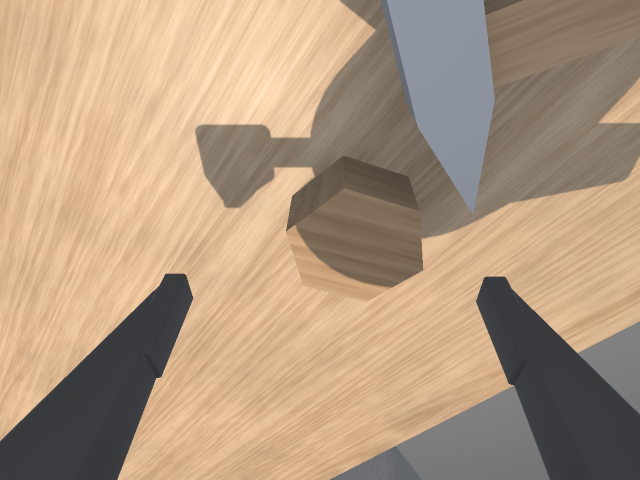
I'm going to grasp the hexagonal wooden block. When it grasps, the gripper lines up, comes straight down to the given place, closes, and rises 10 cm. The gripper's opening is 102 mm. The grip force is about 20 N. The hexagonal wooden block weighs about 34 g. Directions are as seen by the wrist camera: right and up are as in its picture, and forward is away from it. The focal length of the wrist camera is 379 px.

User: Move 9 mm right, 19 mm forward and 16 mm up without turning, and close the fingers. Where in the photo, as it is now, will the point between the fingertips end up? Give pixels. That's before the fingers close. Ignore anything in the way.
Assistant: [353, 241]

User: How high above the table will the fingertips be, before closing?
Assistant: 21 mm

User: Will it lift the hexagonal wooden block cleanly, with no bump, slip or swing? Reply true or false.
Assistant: true

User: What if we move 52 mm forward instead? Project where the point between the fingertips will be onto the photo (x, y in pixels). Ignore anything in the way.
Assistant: [329, 274]

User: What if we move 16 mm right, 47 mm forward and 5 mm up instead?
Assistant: [363, 263]

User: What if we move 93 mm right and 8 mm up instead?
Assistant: [597, 263]

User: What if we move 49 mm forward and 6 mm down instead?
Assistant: [329, 287]

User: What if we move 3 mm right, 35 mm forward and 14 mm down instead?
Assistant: [337, 308]

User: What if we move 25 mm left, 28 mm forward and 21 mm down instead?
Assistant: [272, 328]

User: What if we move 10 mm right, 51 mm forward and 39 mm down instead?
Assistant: [349, 355]
